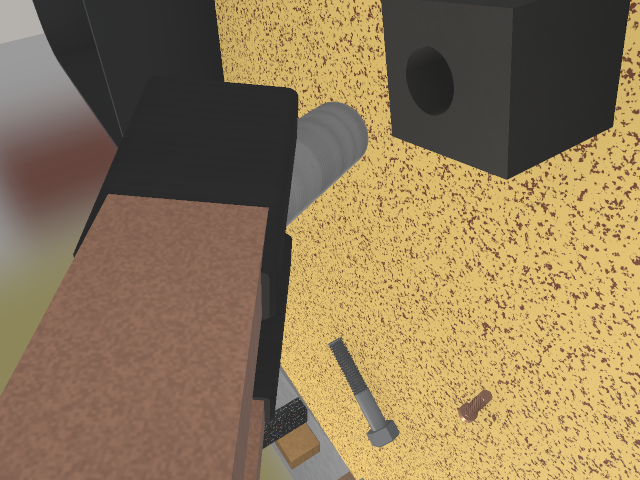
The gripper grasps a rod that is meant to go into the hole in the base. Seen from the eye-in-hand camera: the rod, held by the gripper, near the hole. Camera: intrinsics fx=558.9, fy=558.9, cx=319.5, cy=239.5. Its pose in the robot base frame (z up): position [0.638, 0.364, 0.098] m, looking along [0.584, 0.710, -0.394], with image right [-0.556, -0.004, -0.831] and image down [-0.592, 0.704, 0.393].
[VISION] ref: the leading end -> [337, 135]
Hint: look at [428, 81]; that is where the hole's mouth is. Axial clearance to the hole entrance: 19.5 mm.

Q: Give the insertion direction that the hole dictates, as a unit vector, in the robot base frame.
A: [0.00, 0.00, -1.00]

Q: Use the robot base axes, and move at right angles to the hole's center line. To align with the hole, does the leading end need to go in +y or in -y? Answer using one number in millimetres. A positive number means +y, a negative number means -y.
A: -5.2

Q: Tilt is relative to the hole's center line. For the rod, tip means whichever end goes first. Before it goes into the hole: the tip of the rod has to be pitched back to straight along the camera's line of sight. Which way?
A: Toward the lens

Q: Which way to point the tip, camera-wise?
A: Toward the camera.

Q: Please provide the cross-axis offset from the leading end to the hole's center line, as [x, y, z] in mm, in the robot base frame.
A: [-1.5, -5.2, 0.0]

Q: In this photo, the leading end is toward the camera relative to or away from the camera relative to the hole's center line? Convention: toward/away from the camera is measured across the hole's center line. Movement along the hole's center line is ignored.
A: Away

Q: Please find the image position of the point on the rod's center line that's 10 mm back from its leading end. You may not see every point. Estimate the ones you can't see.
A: [312, 153]

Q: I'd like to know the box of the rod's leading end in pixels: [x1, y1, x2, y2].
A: [307, 101, 368, 166]

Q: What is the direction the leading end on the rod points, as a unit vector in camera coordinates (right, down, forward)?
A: [0.43, -0.45, 0.78]

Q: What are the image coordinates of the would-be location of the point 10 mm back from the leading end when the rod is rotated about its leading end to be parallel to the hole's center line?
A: [289, 153]

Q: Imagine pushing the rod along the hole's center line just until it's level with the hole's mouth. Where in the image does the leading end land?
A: [419, 102]
